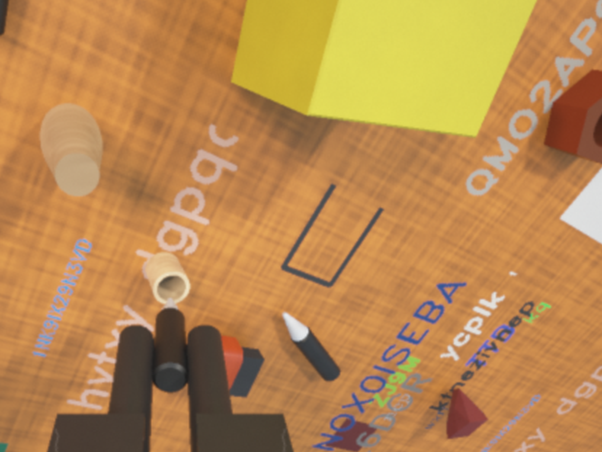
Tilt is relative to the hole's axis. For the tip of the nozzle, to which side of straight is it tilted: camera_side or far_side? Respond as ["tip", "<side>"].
["tip", "far_side"]
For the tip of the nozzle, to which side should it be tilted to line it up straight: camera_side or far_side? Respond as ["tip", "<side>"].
["tip", "camera_side"]
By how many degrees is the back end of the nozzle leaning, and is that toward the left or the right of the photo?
9.4°, toward the left.
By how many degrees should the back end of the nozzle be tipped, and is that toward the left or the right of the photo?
9.4°, toward the right.
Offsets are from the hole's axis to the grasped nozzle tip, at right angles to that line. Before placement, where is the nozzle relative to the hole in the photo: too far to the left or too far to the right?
It's too far to the left.
